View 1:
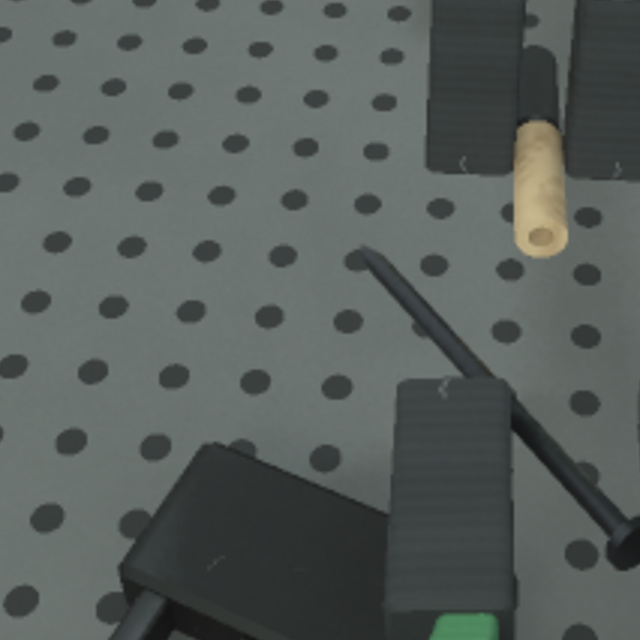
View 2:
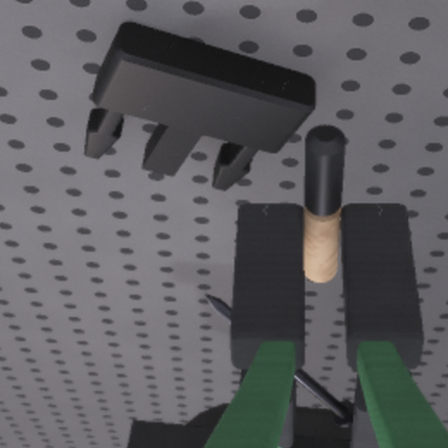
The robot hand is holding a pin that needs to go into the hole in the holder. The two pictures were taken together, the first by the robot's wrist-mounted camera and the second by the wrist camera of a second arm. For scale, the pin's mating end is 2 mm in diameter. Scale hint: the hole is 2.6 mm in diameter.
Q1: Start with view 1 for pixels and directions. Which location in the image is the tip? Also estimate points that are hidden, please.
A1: (360, 245)
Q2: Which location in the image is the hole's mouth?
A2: (541, 237)
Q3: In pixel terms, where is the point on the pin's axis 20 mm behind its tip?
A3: (472, 368)
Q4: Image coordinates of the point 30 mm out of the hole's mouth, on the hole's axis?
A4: (551, 477)
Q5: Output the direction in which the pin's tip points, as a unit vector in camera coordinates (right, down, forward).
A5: [-0.54, -0.45, 0.71]
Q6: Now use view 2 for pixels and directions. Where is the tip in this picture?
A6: (205, 294)
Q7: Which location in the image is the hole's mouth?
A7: (319, 267)
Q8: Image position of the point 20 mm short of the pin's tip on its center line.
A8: (276, 355)
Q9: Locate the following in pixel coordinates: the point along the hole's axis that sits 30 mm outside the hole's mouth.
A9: (315, 360)
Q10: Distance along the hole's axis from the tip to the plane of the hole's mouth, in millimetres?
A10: 4.6 mm
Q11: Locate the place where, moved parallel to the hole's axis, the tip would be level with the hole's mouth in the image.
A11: (203, 278)
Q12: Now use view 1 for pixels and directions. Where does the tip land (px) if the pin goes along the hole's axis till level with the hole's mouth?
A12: (363, 214)
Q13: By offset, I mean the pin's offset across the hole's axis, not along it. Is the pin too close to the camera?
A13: Yes.
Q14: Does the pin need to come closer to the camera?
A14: No.
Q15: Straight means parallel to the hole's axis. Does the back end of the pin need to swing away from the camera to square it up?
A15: Yes
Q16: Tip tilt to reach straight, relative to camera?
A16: 3.7° toward the camera.
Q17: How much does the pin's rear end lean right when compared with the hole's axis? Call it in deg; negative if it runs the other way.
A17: 33.1
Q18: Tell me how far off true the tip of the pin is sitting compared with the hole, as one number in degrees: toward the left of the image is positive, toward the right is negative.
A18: 33.1°
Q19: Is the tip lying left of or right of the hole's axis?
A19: Left
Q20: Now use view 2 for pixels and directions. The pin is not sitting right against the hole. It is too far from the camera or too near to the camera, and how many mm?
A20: Too near to the camera, by 1.0 mm.
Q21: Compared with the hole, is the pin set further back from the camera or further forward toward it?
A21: Further forward
